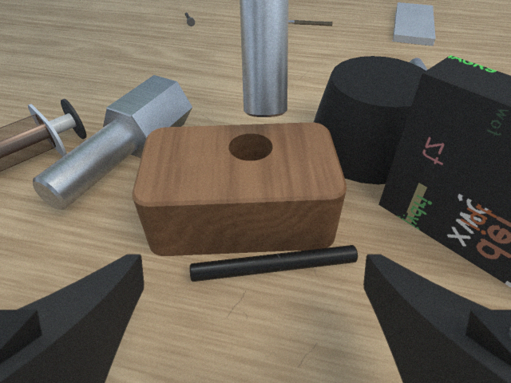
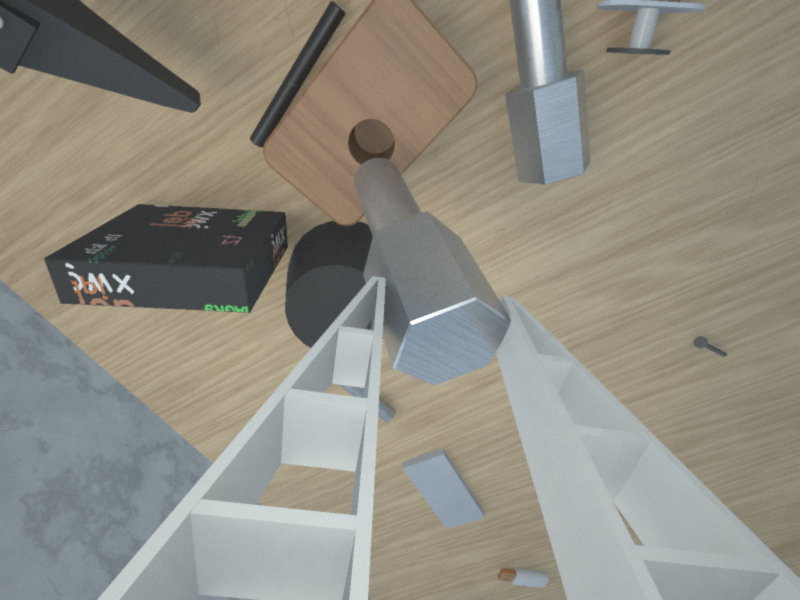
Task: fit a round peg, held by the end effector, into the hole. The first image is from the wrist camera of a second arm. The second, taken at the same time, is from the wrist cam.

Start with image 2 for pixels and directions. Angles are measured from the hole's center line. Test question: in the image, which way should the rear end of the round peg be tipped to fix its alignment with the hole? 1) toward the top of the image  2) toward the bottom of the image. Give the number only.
1

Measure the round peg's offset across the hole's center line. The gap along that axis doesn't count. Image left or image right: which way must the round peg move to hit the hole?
Image left

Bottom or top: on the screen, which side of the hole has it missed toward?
bottom

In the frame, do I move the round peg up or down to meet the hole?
up

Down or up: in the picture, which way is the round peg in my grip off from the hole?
down

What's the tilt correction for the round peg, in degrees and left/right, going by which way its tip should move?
14.8° right
